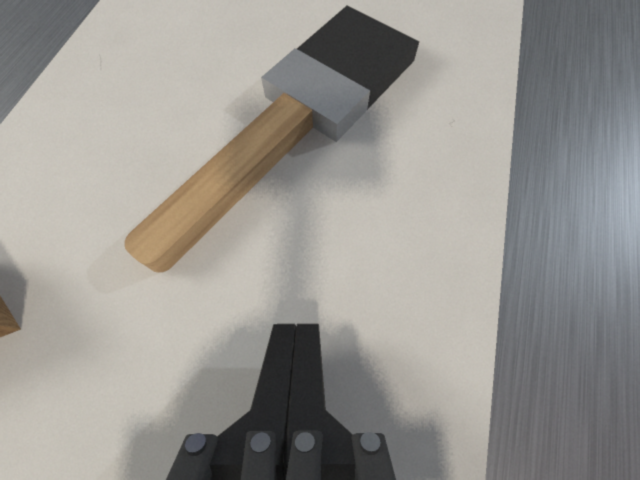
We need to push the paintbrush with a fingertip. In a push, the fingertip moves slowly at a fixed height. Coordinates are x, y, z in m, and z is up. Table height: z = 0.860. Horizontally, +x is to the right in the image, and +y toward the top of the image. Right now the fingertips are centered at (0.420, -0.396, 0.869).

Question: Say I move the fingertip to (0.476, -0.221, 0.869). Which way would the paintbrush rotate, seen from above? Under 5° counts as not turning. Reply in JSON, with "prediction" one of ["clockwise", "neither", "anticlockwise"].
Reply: {"prediction": "anticlockwise"}

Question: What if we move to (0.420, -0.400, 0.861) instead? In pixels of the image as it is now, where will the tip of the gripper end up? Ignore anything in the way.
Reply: (298, 360)

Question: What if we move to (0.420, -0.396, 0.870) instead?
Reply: (297, 347)
